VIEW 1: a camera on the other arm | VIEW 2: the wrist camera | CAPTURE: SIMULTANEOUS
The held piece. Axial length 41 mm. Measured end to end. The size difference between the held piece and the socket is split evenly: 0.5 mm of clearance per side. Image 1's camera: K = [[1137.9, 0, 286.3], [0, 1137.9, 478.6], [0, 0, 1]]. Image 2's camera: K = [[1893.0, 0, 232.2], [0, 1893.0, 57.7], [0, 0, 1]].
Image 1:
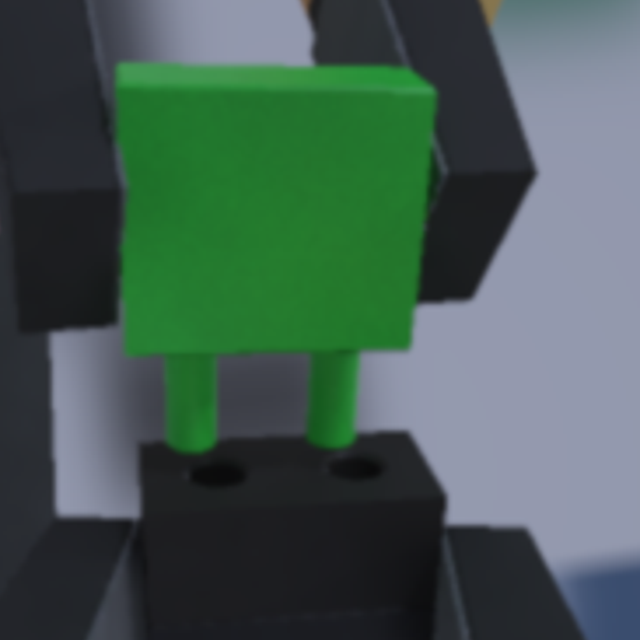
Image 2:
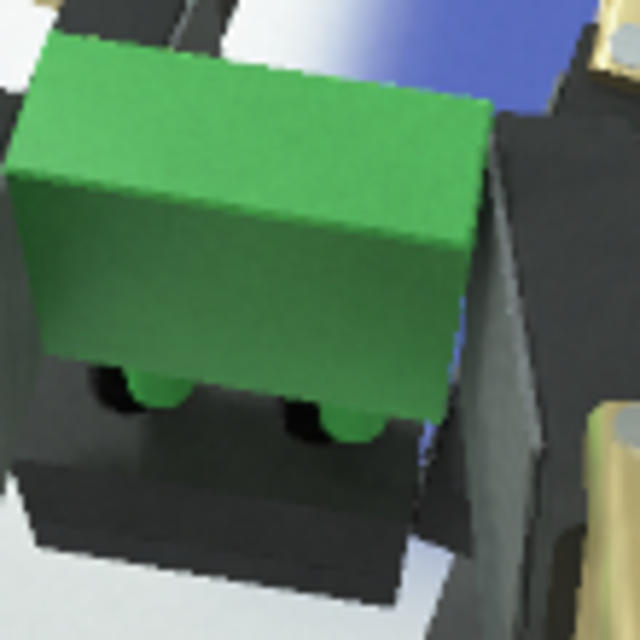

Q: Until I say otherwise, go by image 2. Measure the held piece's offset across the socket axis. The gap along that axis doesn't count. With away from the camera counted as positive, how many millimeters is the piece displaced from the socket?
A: -2 mm
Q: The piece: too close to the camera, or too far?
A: Too close
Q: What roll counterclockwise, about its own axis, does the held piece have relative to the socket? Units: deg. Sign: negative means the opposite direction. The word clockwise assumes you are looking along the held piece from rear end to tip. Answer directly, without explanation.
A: -1
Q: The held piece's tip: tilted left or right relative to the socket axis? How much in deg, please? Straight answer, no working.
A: 0°
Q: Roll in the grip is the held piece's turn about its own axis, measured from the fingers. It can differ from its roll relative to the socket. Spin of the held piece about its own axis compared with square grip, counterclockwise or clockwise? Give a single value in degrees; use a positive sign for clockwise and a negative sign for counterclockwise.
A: 8
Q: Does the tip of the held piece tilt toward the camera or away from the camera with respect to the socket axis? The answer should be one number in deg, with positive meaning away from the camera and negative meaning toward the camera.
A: -2
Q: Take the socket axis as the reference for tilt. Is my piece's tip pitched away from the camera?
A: No.
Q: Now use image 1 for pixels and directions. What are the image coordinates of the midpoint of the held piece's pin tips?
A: (261, 442)
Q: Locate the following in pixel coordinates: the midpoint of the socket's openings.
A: (286, 468)
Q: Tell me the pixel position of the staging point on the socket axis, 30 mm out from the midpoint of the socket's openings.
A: (293, 211)
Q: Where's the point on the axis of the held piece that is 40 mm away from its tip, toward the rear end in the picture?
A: (271, 82)
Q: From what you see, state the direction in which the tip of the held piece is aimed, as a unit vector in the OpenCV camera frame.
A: [-0.04, 0.87, 0.49]
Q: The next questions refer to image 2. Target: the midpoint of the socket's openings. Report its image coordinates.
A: (226, 390)
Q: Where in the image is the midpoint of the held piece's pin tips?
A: (256, 396)
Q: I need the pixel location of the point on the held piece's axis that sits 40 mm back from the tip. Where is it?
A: (250, 139)
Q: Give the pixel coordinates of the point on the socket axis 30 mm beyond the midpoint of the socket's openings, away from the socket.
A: (218, 224)
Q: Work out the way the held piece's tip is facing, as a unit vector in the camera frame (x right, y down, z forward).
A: [0.02, 0.57, 0.82]
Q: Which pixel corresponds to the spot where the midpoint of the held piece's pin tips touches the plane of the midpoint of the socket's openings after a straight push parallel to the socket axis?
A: (257, 409)
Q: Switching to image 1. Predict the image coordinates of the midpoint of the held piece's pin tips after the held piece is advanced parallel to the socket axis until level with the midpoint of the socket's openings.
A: (260, 464)
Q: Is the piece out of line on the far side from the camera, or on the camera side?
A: On the far side from the camera, 1 mm.
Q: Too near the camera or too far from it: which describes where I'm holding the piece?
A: Too far from it.
